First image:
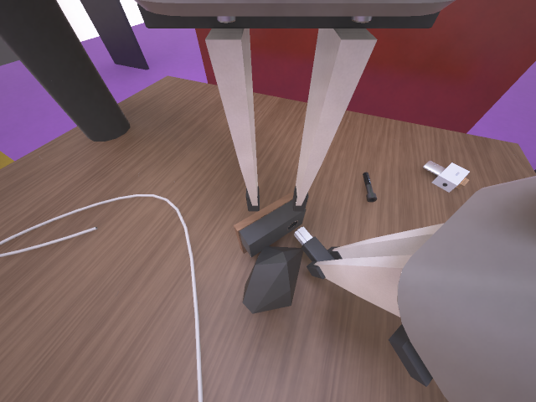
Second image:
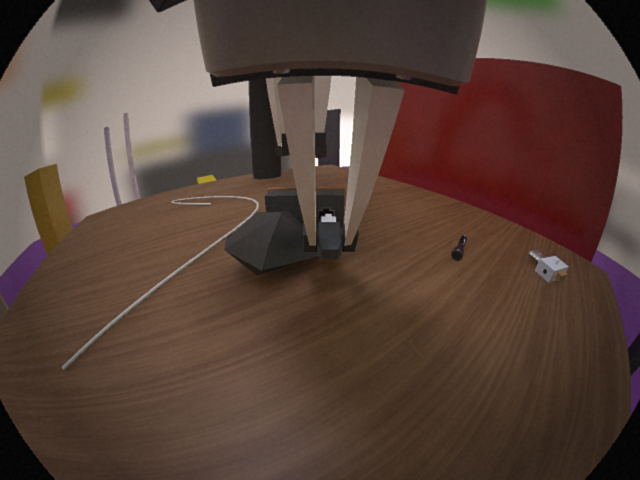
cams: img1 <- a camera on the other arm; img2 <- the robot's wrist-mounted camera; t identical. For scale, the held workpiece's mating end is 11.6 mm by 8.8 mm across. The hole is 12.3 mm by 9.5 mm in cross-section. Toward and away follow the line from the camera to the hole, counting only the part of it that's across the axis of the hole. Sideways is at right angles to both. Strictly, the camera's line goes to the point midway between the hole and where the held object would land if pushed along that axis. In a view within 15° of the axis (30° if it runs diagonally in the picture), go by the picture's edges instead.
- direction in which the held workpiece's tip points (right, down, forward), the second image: [0.01, -0.51, 0.86]
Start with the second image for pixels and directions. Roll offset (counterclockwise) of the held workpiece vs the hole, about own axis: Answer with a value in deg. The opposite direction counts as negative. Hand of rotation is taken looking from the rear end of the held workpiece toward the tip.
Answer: 0
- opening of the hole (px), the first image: (292, 225)
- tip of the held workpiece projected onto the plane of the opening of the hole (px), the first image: (293, 225)
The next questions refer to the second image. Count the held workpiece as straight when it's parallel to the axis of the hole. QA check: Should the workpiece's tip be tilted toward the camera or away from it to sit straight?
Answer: The tip should be tilted 4° away from the camera.
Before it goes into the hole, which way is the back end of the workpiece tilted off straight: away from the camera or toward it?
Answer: The back end is tilted 4° away from the camera.
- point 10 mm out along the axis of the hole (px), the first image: (298, 232)
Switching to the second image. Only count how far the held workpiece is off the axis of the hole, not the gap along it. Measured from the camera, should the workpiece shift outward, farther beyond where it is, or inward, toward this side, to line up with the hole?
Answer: Inward
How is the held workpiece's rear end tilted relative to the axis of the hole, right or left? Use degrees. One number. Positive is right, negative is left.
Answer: -1
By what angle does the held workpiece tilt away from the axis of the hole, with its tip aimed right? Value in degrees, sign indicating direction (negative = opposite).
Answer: 1
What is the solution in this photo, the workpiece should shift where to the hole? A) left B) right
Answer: A
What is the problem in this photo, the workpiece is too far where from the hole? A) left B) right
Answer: B
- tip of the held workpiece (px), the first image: (298, 230)
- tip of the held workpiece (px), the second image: (328, 219)
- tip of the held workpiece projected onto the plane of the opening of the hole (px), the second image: (328, 216)
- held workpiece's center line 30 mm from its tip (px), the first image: (318, 254)
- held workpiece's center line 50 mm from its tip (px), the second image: (330, 254)
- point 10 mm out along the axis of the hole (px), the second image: (326, 219)
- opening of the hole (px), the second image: (326, 214)
